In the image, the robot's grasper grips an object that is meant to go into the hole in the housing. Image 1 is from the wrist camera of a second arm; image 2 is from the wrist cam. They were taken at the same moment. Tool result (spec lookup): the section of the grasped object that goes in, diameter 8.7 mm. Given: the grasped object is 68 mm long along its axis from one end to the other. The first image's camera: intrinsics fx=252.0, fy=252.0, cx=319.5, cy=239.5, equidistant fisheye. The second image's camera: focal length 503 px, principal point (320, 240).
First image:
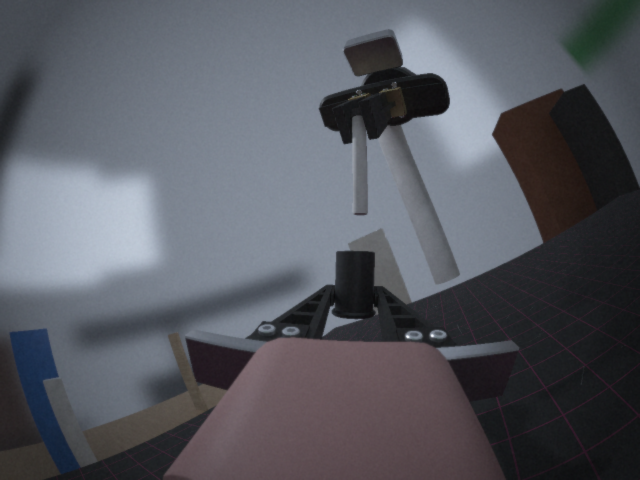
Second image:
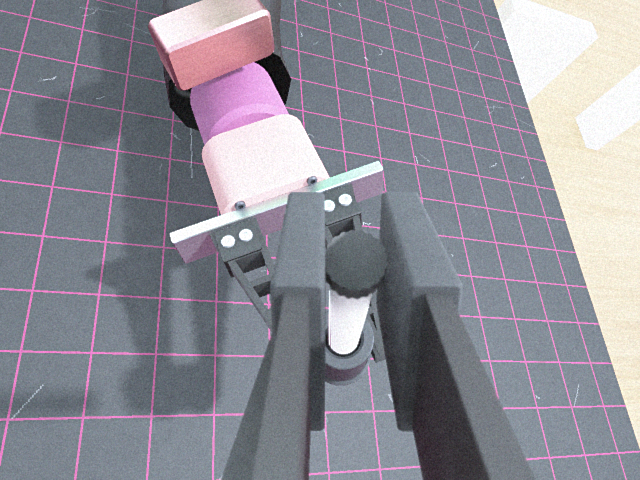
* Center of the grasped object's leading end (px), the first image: (360, 214)
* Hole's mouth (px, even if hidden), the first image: (355, 251)
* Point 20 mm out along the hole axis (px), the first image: (356, 215)
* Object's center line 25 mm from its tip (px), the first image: (360, 172)
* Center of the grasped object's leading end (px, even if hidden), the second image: (343, 339)
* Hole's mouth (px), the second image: (342, 337)
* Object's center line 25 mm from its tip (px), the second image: (346, 319)
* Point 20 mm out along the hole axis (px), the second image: (344, 323)
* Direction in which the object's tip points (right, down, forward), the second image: [0.01, 0.38, 0.92]
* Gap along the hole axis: 21.6 mm
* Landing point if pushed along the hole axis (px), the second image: (340, 352)
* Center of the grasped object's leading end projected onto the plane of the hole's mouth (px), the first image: (359, 252)

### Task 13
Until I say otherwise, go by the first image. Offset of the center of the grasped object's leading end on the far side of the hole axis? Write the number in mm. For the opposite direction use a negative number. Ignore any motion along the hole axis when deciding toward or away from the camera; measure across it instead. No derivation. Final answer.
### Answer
4.5

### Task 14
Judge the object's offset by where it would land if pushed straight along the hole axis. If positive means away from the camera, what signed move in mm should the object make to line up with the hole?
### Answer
-4.5 mm

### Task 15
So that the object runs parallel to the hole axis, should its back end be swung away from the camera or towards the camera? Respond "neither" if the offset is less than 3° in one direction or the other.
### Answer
neither

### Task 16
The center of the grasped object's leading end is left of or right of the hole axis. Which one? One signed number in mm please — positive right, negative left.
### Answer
2.4

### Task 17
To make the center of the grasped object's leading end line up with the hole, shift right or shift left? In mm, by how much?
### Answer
2.4 mm left
